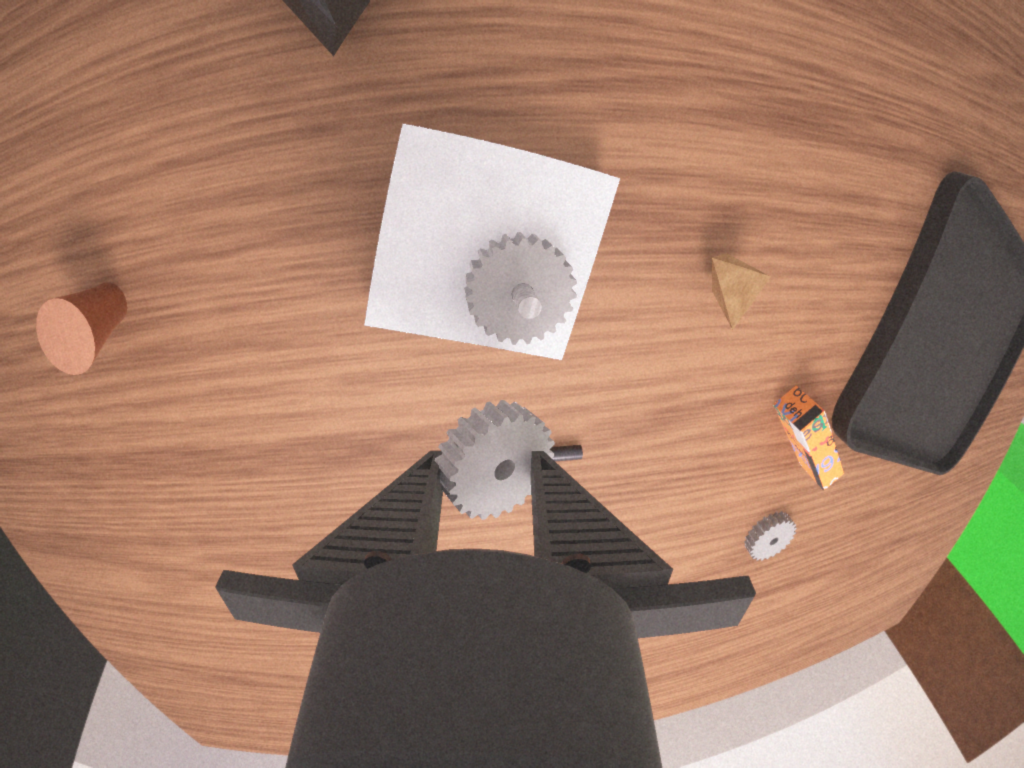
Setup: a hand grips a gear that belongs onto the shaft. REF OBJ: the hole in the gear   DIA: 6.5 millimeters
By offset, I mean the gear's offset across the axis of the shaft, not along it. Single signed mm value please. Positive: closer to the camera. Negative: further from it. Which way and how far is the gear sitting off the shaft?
-32.6

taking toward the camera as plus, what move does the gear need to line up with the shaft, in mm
+32.6 mm

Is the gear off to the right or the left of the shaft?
It's off to the left.

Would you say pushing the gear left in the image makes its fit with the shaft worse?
Yes

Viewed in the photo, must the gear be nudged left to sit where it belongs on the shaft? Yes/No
No

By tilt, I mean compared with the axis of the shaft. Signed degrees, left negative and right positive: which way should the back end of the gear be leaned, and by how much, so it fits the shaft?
-24°
